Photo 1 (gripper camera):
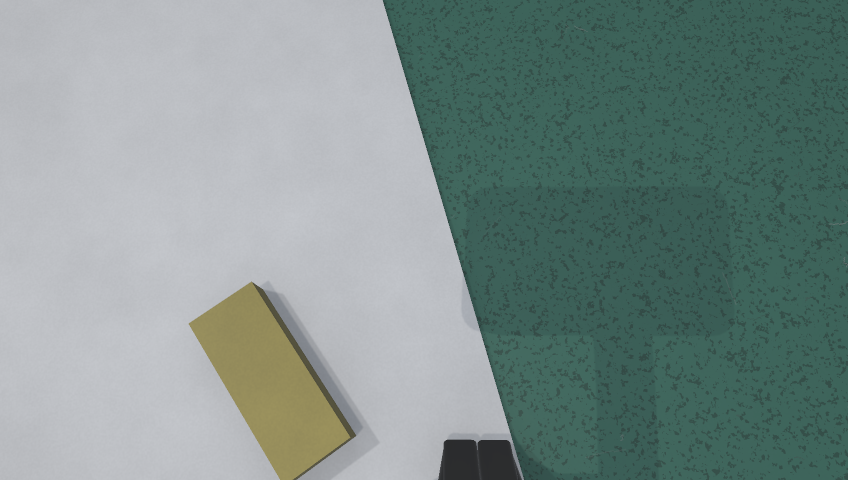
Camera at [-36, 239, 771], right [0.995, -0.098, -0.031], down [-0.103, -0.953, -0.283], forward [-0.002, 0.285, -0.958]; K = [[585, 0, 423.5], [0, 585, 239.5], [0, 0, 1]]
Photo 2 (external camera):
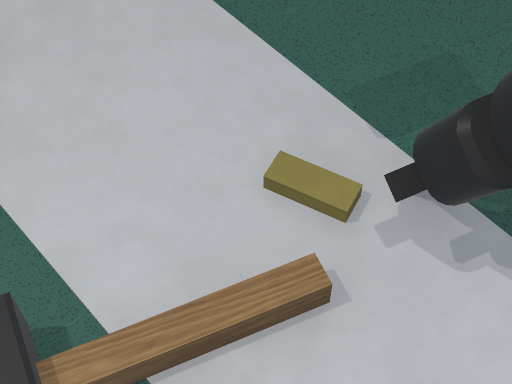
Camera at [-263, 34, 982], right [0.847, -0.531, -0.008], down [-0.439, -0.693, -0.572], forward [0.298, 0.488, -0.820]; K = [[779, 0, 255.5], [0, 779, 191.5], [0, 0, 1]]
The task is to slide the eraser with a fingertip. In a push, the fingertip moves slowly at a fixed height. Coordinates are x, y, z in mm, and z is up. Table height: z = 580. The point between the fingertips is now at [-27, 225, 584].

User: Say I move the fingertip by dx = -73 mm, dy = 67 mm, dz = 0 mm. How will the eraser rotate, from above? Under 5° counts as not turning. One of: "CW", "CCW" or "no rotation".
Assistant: CCW

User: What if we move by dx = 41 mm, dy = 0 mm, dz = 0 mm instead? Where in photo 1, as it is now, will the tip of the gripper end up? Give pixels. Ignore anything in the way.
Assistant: [614, 445]
